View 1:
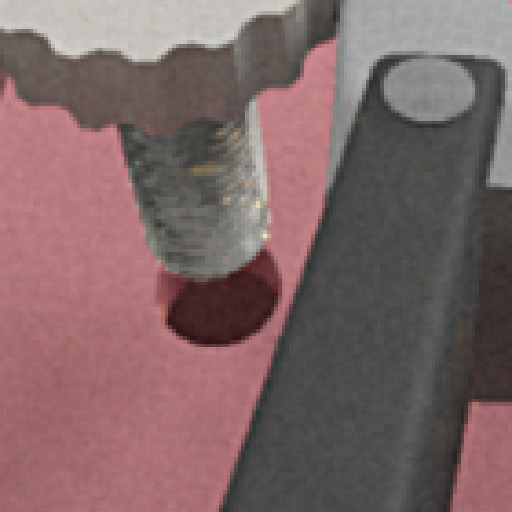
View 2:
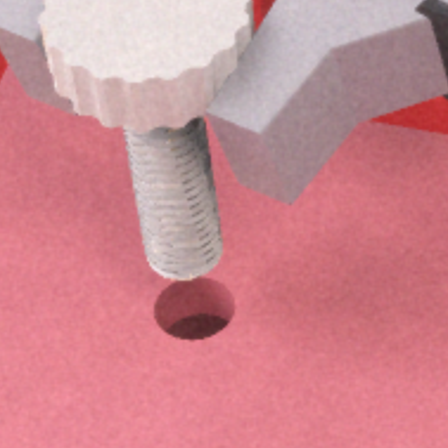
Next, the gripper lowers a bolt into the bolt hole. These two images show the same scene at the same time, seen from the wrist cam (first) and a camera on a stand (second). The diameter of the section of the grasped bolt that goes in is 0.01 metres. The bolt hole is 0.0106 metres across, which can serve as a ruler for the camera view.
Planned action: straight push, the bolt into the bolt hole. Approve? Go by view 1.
Yes. It's lined up and straight, so slide it straight in.
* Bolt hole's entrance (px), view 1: [218, 287]
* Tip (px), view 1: [207, 223]
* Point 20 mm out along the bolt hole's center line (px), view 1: [197, 177]
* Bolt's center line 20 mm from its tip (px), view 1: [184, 94]
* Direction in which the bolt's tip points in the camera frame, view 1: [-0.04, 0.59, 0.80]
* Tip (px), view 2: [184, 252]
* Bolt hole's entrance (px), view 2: [194, 308]
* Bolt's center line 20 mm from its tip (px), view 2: [168, 146]
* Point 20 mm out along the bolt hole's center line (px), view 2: [179, 208]
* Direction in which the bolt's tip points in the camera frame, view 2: [0.01, 0.63, 0.78]
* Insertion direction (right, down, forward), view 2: [0.00, 0.63, 0.78]
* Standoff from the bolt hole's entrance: 1.2 cm
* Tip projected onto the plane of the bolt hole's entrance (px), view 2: [193, 309]
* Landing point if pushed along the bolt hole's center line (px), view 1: [218, 285]
